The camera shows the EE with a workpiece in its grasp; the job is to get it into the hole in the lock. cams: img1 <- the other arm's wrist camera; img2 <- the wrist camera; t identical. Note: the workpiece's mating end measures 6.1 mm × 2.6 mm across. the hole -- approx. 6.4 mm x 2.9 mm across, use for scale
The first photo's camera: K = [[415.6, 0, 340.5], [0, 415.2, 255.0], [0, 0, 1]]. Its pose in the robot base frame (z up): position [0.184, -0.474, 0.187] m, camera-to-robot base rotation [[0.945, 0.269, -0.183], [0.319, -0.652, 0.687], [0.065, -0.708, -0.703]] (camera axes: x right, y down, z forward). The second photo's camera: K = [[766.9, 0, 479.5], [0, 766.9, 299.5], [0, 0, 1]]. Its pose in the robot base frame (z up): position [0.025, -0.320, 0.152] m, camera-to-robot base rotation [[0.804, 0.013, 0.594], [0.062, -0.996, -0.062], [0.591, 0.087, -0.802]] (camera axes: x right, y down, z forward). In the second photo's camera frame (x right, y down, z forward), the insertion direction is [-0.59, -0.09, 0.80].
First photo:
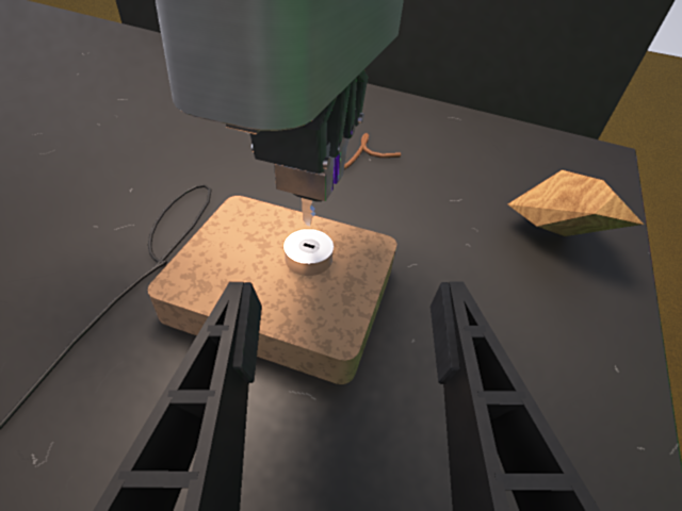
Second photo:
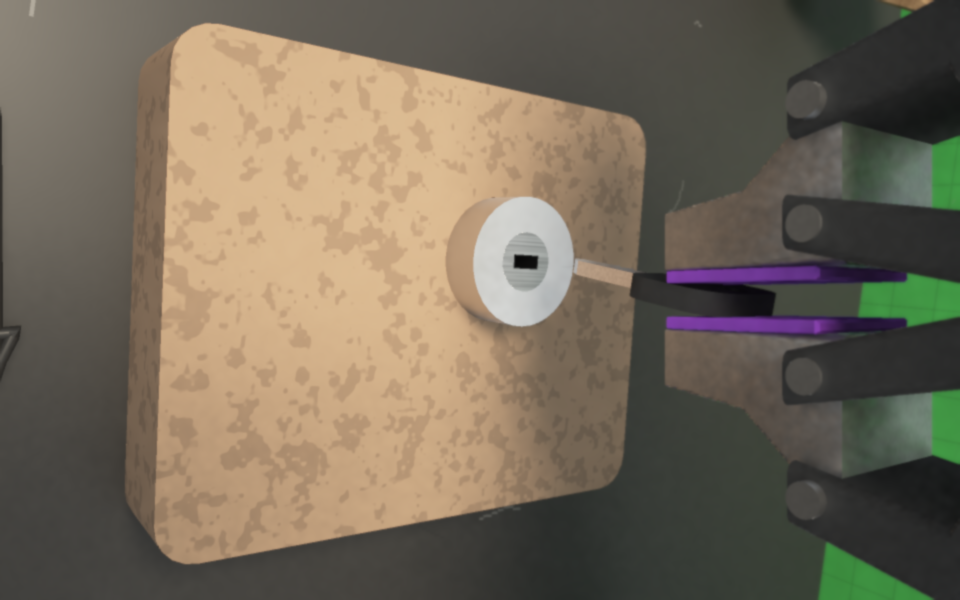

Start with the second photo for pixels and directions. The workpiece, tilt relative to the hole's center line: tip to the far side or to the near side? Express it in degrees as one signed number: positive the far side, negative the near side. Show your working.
If it were straight, the workpiece would be seen about 44° from end-on
It's seen about 45° from end-on
Its tail end leans 45 - 44 = 1° to the far side, so its tip points to the near side
Answer: -1
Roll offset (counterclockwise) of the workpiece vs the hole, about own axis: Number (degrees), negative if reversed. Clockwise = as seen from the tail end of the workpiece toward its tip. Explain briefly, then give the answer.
Across its tip, its midline runs from (577, 272) to (578, 258)
Matched to the hole, that would run from (577, 272) to (579, 258)
So it's rolled about 1° counterclockwise
Answer: 1
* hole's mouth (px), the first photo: (309, 245)
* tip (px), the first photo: (309, 224)
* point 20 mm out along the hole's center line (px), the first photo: (309, 217)
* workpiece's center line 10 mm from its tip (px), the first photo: (308, 210)
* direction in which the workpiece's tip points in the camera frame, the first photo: [-0.04, 0.63, 0.78]
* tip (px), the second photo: (578, 265)
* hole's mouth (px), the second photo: (525, 261)
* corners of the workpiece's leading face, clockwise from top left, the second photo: (575, 258), (582, 258), (580, 272), (573, 272)
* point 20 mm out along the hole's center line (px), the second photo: (596, 267)
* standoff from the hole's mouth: 15.3 mm
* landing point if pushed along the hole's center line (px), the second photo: (525, 261)
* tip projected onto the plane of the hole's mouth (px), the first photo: (308, 245)
